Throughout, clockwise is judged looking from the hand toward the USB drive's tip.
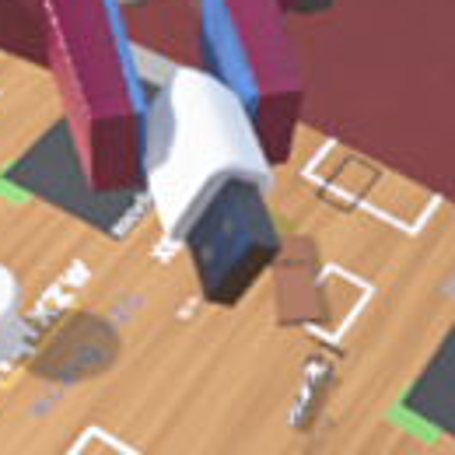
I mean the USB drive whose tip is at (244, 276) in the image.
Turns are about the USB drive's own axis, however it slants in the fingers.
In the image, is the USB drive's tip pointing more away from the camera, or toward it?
Toward
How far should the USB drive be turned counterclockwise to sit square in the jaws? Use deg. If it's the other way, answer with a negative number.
-30
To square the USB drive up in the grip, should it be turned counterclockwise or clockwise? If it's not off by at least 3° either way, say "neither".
Clockwise
